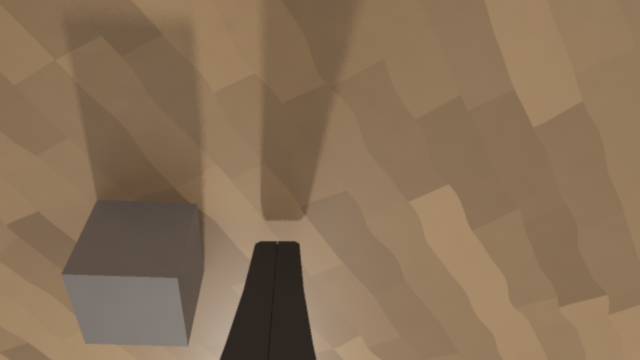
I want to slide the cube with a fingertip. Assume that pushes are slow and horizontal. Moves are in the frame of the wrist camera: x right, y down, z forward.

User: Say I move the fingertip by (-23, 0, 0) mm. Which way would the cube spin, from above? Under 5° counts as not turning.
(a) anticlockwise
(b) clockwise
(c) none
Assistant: c
